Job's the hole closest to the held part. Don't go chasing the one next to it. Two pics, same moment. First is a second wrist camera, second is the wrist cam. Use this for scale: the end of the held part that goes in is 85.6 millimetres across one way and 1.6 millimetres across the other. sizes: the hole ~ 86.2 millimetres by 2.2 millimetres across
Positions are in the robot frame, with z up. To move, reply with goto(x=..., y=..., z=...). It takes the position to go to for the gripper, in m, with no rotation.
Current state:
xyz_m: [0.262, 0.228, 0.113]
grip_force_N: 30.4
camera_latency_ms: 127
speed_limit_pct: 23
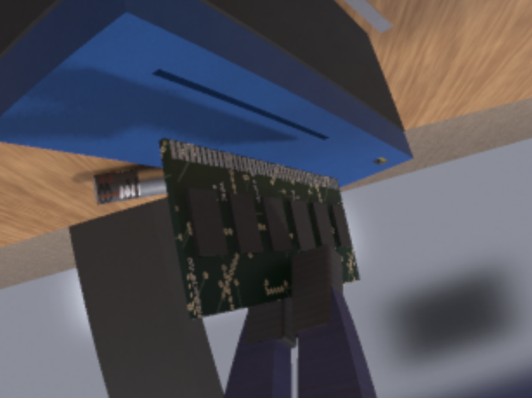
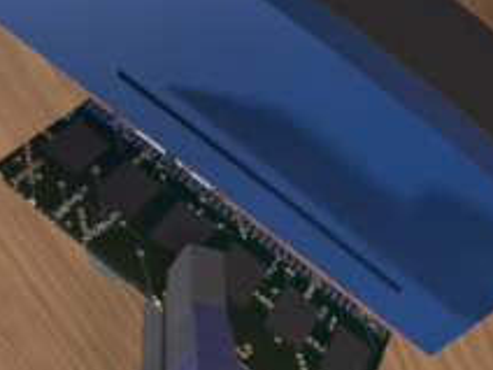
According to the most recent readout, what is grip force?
30.4 N
